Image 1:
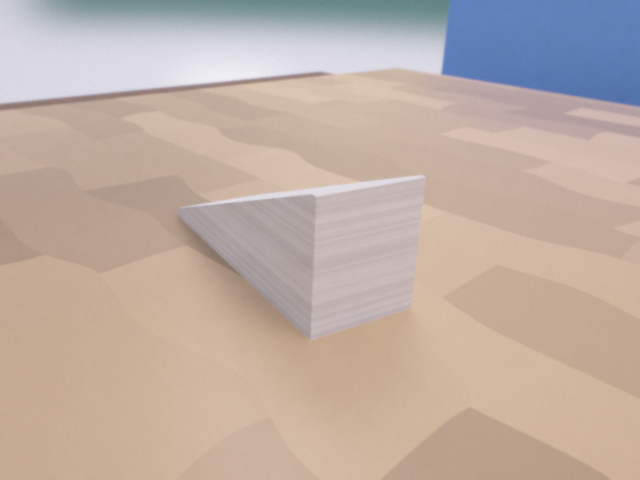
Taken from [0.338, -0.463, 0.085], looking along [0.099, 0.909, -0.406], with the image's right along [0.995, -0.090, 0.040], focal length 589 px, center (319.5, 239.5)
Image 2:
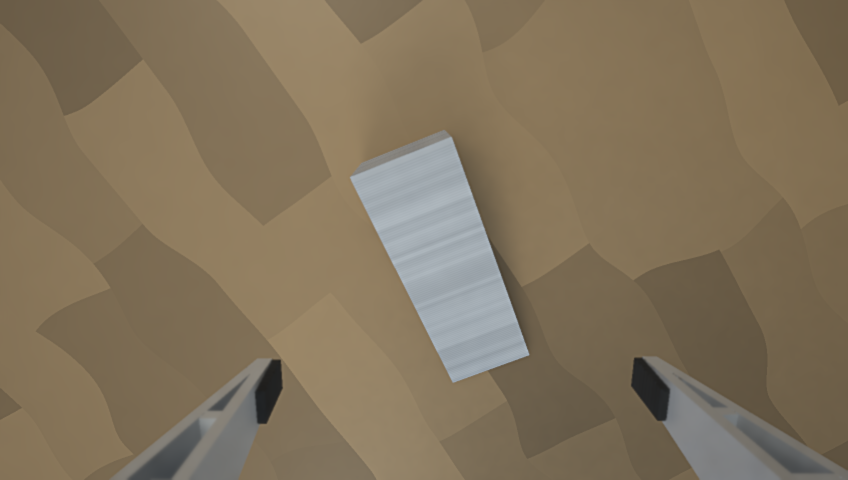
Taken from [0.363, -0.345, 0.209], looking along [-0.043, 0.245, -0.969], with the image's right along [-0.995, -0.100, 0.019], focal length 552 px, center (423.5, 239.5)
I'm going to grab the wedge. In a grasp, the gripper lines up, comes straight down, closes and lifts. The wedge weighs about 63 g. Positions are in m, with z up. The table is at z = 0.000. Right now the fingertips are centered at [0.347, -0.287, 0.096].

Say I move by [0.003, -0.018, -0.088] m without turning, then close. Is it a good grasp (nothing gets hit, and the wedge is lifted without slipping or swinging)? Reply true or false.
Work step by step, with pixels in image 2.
Open fingertips: [329, 215] and [542, 215]
Their height above the table: 0.008 m
Way in: clear.
The fingers overlap it by 0.025 m from their tips.
Width at the pads: 0.037 m
Once gripped, the pads press on it about 20° from head-on.
Weight: about 63 g
Center of mass: [437, 238], 0.009 m horizontally from the middle of where it's gripped
The pads can hold that.
Answer: true
